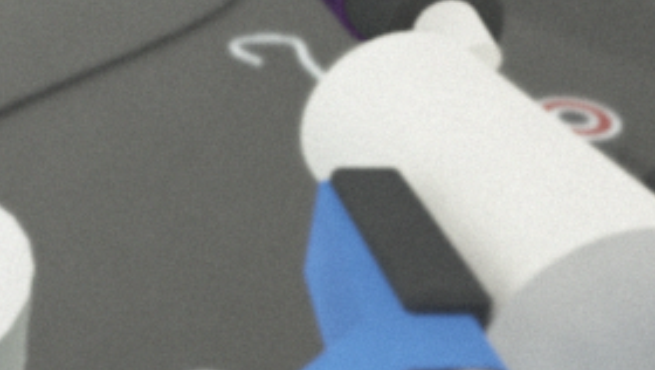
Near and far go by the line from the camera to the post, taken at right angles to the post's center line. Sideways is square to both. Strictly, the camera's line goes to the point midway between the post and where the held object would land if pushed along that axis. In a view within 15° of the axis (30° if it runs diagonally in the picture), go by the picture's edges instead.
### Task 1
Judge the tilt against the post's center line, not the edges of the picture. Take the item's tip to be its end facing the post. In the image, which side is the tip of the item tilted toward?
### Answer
Left

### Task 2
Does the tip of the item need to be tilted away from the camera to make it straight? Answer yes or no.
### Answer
yes

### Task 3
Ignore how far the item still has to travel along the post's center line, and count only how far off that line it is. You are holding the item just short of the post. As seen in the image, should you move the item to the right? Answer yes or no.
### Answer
Yes

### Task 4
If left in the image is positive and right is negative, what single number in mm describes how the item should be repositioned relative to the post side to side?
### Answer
-10.1 mm
